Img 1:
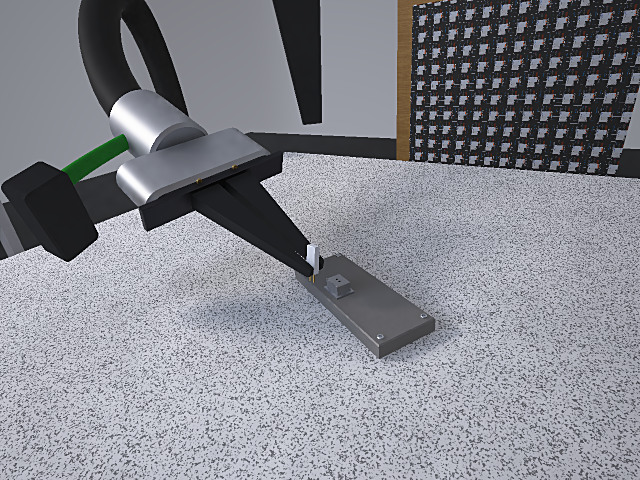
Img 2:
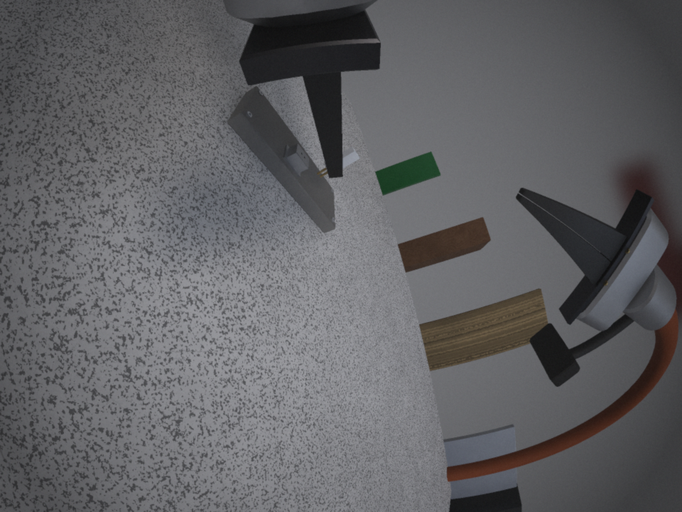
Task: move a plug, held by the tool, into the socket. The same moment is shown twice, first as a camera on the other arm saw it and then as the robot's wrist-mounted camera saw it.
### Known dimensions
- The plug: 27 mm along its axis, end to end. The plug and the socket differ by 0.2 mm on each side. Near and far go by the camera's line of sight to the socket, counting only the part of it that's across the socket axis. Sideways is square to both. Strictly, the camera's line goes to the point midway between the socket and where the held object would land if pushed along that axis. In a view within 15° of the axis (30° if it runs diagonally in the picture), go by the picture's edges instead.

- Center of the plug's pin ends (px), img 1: (312, 281)
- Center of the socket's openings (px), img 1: (338, 280)
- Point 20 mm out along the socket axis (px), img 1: (336, 257)
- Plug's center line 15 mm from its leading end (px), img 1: (312, 262)
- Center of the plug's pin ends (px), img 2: (318, 175)
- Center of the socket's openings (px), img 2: (303, 155)
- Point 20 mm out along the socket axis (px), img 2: (329, 143)
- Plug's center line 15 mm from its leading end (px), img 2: (339, 162)
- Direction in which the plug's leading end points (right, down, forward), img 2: [-0.84, 0.46, 0.29]
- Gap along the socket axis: 10.2 mm
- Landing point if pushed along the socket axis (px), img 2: (304, 181)
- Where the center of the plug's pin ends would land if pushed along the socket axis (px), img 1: (313, 293)
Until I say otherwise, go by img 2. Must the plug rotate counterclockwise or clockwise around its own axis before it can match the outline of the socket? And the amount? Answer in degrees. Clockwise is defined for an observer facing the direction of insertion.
Unclear from this view: somewhere between 23° clockwise and 16° counterclockwise. I'd look again from closer, or from another side.
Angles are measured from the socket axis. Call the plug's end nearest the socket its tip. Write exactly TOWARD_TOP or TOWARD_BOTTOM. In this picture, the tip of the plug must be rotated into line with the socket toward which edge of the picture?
TOWARD_TOP
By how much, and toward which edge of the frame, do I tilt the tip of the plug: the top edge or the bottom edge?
8° toward the top edge
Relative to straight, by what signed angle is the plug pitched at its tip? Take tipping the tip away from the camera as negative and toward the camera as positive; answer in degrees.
+6°
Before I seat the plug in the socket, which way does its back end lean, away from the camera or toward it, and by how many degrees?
Away from the camera, by 6 degrees.
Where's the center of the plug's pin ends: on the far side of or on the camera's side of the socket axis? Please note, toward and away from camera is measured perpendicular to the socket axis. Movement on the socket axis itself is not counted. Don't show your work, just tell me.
Camera's side
